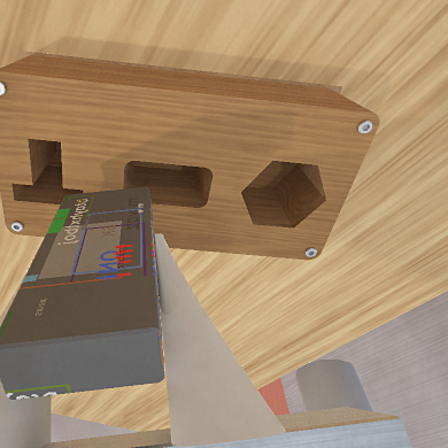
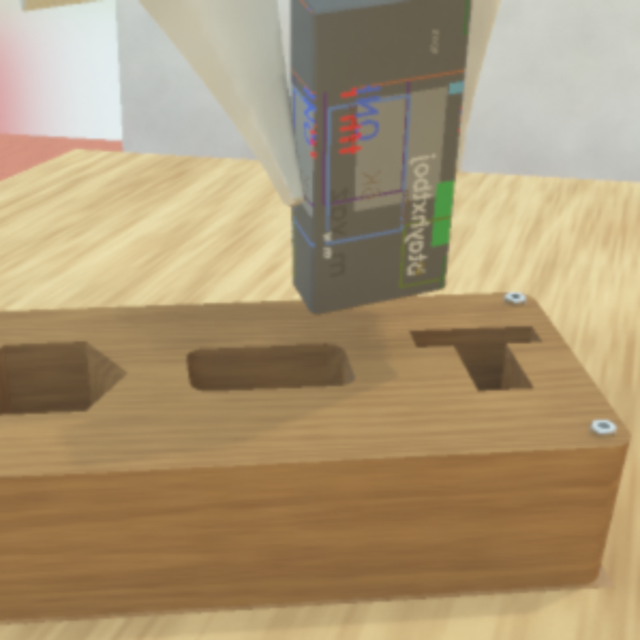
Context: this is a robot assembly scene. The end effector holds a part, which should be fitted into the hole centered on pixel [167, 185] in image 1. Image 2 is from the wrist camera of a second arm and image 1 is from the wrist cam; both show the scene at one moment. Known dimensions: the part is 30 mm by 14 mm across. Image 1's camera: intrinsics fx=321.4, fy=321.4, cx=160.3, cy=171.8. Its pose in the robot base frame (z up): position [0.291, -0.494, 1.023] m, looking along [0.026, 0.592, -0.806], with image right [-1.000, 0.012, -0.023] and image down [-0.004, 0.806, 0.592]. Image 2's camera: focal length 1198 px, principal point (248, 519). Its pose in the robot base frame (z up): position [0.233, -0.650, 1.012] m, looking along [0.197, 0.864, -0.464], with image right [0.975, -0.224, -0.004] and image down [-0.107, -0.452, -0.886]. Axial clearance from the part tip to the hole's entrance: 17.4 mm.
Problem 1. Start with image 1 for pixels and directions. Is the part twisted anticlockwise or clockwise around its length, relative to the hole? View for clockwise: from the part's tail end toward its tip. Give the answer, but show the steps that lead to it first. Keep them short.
Across its tip, its midline runs from (69, 212) to (149, 203)
Matched to the hole, that would run from (68, 205) to (149, 210)
So it's rolled about 11° anticlockwise
Answer: anticlockwise
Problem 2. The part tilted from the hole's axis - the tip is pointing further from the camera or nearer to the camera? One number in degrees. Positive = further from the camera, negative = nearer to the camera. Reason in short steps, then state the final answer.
Tip at (109, 207)
50 mm back along its center line: (89, 317)
If it were straight, that would be at (75, 337)
The difference has a component of 18.7 px nearer to the camera
At about 2.95 px/mm, that's 18.7 / 2.95 = 6.3 mm
Its tail end leans asin(6.3 / 50) = 7° that way, so its tip points further from the camera
Answer: 7
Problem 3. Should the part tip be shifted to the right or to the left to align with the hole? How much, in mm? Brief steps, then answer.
Tip at (109, 207), hole at (167, 185)
Gap along the axis ≈ 17.4 mm
Pushed straight in, it lands at (115, 183)
Its miss has a component of 51.1 px to the left
Scale that way ≈ 2.46 px/mm
Offset = 51.1 / 2.46 = 20.8 mm
Answer: right, 20.8 mm
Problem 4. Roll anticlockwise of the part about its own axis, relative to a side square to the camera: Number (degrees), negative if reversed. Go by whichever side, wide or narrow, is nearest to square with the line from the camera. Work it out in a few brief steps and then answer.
Across its tip, its midline runs from (69, 212) to (149, 203)
Square to the camera, that would run from (68, 201) to (149, 214)
So it's rolled about 17° anticlockwise
Answer: 17
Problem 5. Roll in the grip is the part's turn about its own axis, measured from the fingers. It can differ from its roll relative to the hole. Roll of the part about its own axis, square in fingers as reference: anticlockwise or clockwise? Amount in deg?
0 degrees
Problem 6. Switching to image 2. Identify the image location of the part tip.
(368, 286)
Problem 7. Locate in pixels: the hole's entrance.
(269, 367)
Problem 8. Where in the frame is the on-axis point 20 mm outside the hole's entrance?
(271, 281)
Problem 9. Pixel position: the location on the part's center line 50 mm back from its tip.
(378, 50)
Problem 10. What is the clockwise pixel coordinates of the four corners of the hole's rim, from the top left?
(184, 349), (342, 343), (358, 385), (190, 392)
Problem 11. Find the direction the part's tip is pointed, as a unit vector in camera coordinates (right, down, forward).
[0.03, 0.73, 0.68]
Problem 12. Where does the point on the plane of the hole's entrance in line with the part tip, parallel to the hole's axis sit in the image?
(362, 360)
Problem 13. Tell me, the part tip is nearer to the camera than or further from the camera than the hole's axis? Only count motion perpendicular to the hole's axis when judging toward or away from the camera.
further
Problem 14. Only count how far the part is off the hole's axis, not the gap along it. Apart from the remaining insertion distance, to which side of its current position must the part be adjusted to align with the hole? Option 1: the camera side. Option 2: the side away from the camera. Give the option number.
1
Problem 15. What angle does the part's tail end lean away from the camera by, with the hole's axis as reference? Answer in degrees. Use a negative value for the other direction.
-8
